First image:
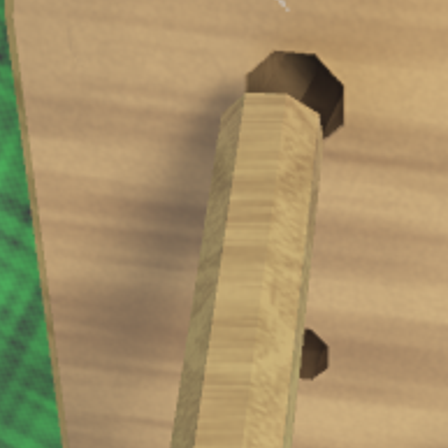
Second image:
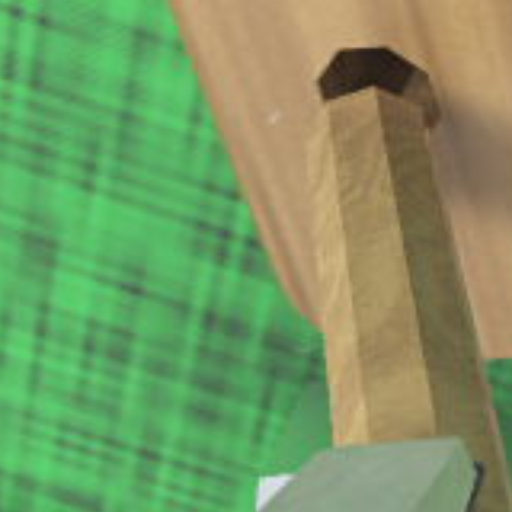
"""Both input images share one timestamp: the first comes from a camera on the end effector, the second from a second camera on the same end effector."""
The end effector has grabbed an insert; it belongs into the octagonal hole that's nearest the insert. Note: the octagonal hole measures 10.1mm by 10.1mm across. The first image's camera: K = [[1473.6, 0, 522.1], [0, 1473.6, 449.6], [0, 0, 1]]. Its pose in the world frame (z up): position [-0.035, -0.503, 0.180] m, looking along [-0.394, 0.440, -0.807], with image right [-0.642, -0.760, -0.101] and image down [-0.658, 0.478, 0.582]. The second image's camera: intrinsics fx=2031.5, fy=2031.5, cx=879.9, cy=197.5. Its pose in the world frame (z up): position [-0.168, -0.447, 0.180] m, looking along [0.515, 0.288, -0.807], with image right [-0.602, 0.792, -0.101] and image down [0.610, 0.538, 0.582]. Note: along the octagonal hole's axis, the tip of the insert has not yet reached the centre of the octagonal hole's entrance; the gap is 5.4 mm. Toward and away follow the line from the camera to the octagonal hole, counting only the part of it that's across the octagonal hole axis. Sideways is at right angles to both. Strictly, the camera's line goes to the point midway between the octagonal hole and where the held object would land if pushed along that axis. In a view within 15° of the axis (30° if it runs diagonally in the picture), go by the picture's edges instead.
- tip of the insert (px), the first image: (273, 126)
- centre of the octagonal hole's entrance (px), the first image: (295, 100)
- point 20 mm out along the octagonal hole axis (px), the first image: (246, 184)
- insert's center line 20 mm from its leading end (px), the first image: (252, 285)
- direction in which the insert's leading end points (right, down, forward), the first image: [0.01, -0.86, 0.51]
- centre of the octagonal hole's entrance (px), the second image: (378, 99)
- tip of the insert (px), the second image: (369, 143)
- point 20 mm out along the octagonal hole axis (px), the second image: (302, 237)
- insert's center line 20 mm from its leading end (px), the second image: (386, 246)
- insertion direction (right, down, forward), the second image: [0.10, -0.58, 0.81]
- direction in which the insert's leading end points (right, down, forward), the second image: [-0.28, -0.42, 0.86]
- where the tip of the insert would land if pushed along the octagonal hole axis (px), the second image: (388, 108)
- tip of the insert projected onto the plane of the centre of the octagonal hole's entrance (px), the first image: (285, 105)

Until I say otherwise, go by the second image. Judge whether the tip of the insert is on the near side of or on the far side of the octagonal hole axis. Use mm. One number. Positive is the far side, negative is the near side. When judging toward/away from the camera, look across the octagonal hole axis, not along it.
0

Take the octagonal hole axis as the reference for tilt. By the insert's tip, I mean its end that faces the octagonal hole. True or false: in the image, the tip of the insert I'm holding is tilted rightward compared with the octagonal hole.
False

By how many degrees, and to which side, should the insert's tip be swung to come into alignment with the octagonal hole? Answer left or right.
14 degrees, right

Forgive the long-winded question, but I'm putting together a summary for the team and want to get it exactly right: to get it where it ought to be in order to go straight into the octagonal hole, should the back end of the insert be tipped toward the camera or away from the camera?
Away

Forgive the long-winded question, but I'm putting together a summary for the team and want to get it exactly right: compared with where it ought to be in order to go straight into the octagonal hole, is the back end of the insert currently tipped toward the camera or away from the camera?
Toward

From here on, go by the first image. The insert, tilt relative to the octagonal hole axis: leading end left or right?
left

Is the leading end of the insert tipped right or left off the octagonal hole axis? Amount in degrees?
17° left
